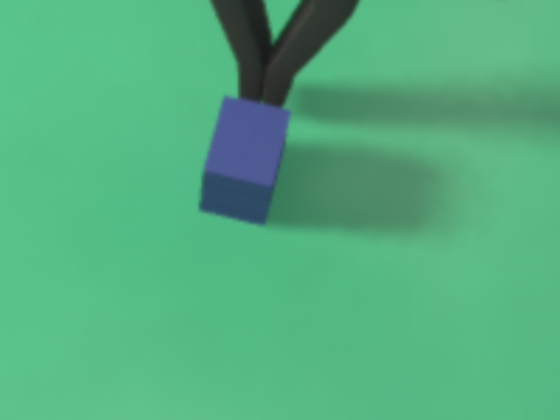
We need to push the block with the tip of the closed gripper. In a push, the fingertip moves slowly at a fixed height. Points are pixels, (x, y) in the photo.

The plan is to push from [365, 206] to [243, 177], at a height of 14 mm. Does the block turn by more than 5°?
Yes.
